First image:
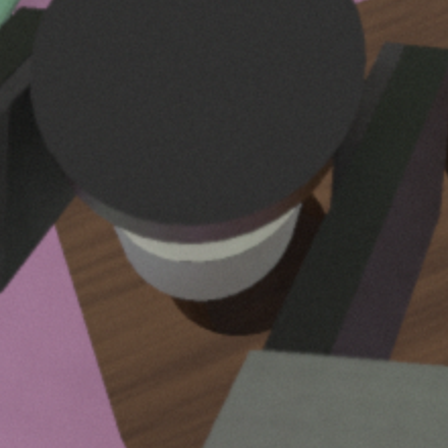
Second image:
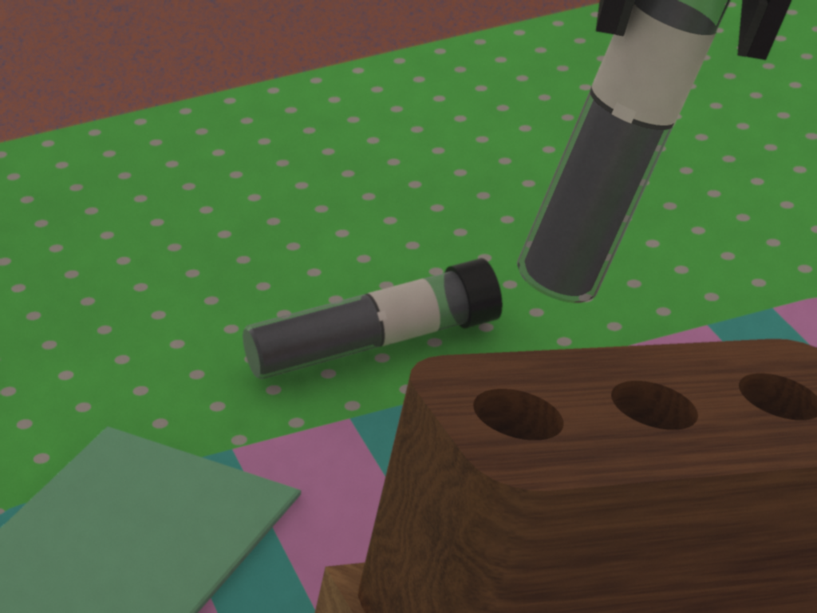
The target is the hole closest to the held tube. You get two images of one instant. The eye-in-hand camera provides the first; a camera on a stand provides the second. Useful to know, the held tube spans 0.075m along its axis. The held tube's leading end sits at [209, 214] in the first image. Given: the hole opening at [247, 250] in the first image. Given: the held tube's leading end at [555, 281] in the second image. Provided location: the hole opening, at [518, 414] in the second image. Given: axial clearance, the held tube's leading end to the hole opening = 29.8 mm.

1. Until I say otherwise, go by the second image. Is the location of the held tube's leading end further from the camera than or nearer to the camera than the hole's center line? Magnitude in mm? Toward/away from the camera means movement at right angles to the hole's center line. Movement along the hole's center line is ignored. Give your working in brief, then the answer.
Leading end at [555, 281], hole at [518, 414]
Gap along the axis ≈ 29.8 mm
Pushed straight in, it lands at [518, 414]
Its miss has a component of 0.5 px nearer to the camera
Scale that way ≈ 2.6 px/mm
Offset = 0.5 / 2.6 = 0.2 mm
So: Nearer, 0.2 mm
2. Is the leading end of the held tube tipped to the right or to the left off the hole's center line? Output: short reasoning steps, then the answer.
Leading end at [555, 281]
50 mm back along its center line: [660, 42]
If it were straight, that would be at [624, 31]
The difference has a component of 38.0 px to the right
At about 5.78 px/mm, that's 38.0 / 5.78 = 6.6 mm
Its tail end leans asin(6.6 / 50) = 8° that way, so its leading end points to the left
So: Left
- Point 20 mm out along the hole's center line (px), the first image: [223, 226]
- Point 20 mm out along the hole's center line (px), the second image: [542, 325]
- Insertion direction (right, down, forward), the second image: [-0.20, 0.86, 0.46]
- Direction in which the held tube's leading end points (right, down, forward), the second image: [-0.33, 0.82, 0.46]
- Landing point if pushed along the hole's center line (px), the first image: [246, 252]
